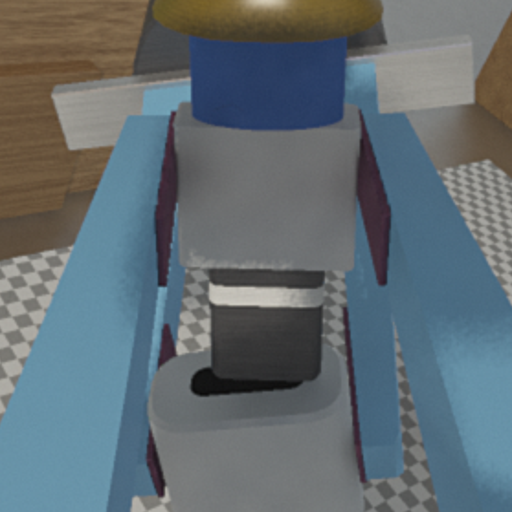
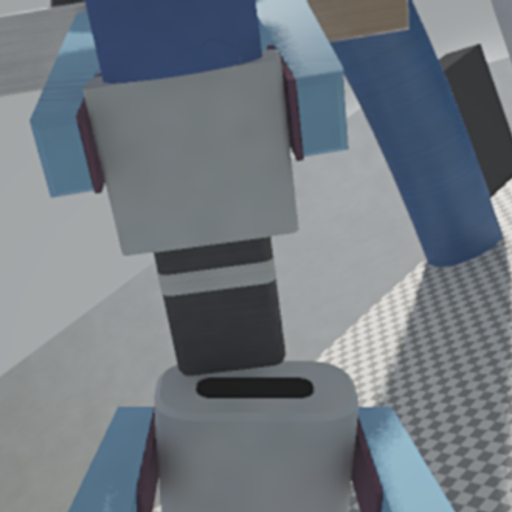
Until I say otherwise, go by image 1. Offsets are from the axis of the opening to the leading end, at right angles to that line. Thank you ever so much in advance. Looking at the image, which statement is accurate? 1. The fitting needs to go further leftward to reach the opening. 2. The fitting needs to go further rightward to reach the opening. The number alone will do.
1
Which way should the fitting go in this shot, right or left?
It should go left.
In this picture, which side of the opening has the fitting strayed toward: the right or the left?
It has strayed toward the right.
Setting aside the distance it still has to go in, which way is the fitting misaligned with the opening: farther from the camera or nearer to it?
Nearer
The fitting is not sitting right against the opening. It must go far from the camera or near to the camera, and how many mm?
Far from the camera, by 2.9 mm.
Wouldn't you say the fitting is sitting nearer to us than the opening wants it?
Yes
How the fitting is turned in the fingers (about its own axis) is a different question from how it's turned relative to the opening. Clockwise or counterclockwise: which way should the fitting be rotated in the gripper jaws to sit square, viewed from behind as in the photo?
Counterclockwise
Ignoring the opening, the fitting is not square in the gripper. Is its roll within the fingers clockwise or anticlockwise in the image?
Clockwise
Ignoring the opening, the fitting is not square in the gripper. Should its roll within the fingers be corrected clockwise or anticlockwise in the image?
Anticlockwise
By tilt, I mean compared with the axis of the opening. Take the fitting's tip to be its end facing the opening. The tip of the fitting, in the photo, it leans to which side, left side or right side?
left
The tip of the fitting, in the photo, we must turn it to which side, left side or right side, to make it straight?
right
